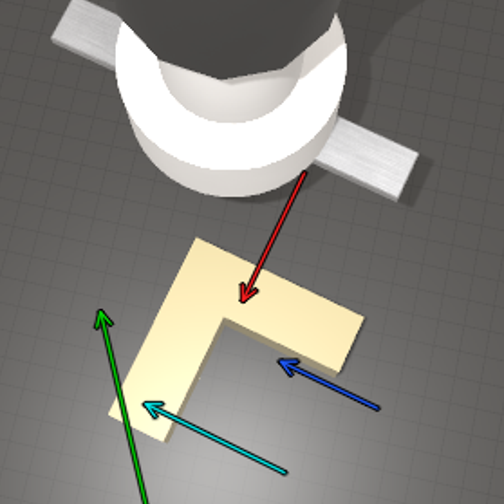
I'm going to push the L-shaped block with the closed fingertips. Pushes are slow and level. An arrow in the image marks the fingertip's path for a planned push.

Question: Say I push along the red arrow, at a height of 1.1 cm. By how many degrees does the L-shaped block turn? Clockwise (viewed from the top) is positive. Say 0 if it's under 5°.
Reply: 0

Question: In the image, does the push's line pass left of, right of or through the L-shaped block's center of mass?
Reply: Through it

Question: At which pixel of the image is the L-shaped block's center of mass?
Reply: [225, 333]

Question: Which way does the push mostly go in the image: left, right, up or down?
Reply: down
